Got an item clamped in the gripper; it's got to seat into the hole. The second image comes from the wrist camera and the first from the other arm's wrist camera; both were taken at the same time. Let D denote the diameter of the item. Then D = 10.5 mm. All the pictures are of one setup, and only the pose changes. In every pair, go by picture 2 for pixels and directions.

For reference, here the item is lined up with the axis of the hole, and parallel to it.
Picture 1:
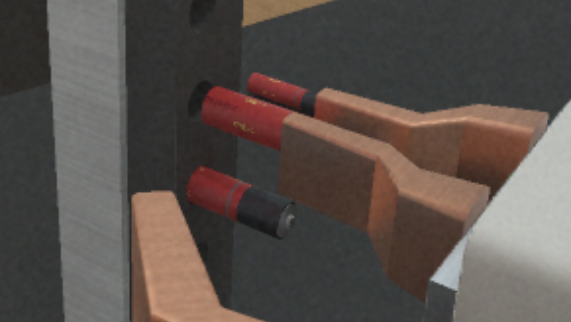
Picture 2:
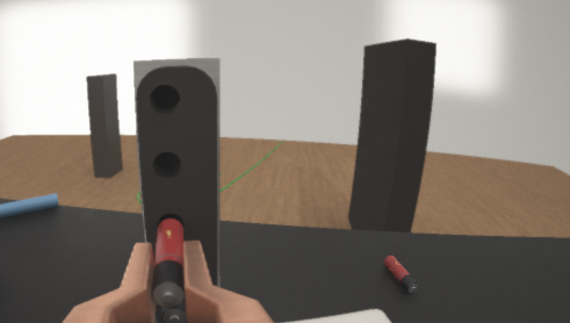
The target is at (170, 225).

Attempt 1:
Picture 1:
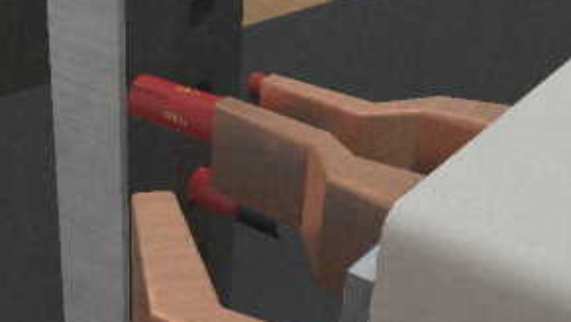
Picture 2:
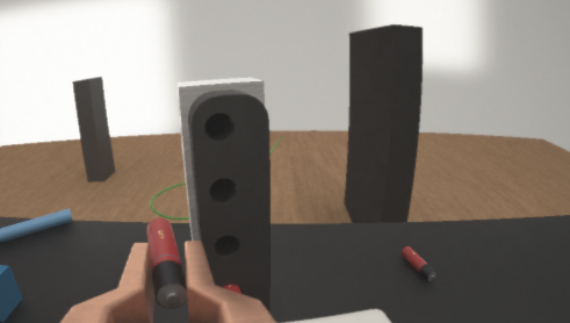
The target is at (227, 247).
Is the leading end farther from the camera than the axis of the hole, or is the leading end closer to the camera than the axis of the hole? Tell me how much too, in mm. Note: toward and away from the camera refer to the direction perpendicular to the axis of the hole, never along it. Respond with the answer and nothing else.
15.3 mm closer

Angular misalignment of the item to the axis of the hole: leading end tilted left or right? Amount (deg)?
5° left

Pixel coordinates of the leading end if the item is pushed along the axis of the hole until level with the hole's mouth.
(159, 227)

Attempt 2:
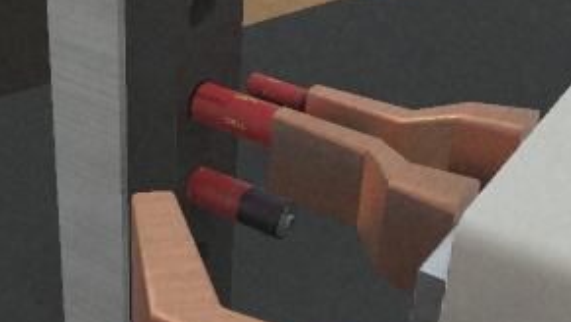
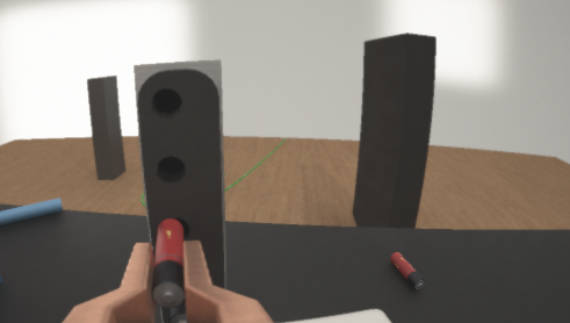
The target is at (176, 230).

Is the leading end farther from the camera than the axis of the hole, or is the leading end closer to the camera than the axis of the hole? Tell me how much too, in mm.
1.2 mm closer

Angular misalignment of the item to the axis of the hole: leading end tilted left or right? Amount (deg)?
0°

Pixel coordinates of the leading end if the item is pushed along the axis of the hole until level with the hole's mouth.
(170, 227)

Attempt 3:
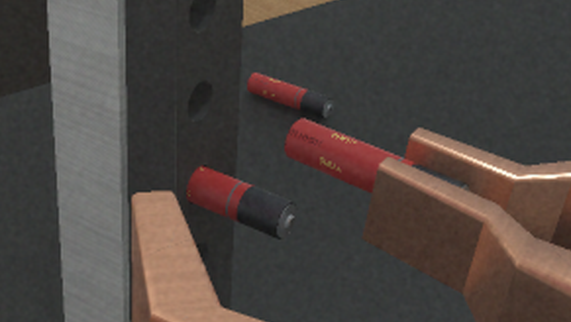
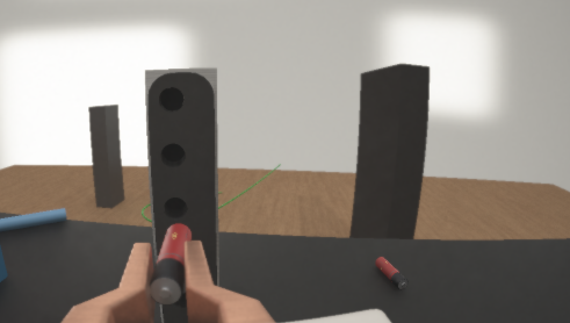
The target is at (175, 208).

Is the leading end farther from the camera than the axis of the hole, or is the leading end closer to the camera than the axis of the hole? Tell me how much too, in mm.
1.9 mm farther

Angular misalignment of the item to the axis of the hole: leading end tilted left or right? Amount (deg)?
5° right

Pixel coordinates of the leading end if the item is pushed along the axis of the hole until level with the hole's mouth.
(179, 212)

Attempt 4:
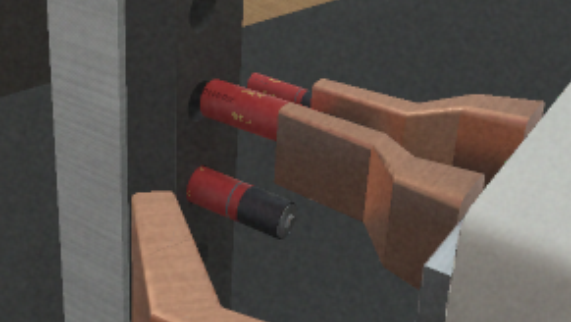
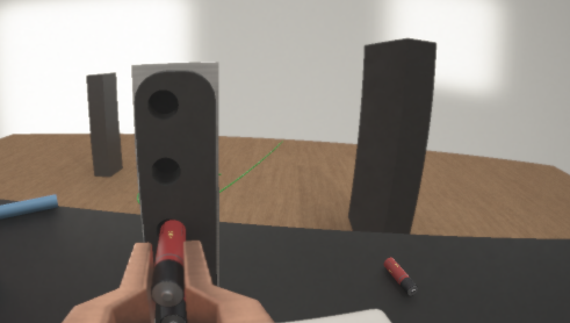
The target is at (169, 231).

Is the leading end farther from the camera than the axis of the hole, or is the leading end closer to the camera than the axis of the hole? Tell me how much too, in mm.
1.2 mm closer

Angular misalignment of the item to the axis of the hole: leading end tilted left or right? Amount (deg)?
2° right

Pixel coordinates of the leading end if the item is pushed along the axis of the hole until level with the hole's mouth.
(173, 228)
